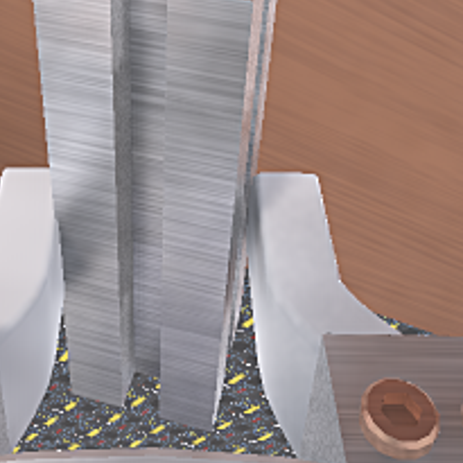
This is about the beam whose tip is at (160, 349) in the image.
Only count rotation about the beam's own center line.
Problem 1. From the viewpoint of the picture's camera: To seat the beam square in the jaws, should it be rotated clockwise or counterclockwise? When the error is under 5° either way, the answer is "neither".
Counterclockwise
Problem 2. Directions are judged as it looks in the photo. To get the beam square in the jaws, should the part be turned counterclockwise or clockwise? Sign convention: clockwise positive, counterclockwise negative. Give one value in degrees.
-15
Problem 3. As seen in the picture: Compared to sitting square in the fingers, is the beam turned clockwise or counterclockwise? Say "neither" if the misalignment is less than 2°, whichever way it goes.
Clockwise
